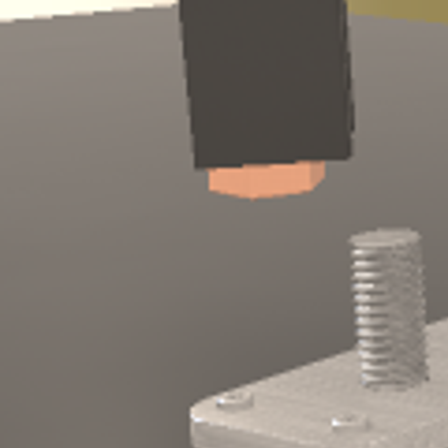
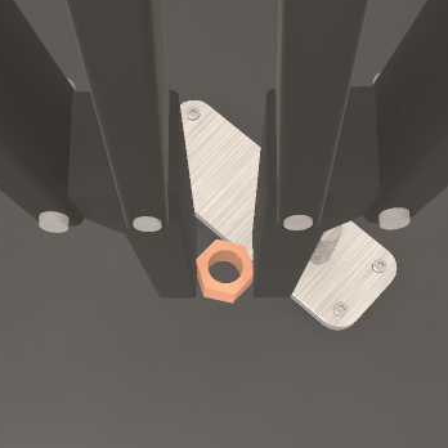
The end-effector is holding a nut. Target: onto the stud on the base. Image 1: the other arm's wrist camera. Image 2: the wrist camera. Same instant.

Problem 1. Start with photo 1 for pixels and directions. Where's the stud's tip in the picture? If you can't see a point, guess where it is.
(384,235)

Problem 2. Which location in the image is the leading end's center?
(268,184)

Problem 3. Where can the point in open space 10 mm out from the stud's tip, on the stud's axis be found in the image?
(377,145)

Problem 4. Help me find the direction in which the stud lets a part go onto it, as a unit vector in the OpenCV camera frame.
[0.07, 0.97, 0.22]

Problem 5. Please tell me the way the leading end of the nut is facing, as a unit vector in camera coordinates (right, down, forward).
[0.05, 0.95, 0.30]

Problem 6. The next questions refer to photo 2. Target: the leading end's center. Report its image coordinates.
(223,276)

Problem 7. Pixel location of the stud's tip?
(327,227)

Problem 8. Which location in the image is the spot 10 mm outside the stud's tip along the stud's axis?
(335,209)

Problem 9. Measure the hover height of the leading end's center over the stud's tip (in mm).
2.3 mm

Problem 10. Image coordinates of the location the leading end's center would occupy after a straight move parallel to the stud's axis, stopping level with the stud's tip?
(223,280)

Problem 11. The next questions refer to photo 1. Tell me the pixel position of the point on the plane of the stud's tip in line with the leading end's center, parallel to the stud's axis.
(269,203)

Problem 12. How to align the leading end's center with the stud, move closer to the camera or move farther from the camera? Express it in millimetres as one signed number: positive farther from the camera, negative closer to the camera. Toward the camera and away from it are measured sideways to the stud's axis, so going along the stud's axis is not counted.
-27.8

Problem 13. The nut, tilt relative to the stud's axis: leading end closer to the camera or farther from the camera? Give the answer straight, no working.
farther

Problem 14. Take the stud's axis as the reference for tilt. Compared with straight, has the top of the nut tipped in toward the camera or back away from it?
It has tipped 5.0 degrees in toward the camera.

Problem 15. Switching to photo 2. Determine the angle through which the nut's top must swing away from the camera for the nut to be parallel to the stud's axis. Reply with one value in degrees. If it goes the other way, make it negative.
-2.1
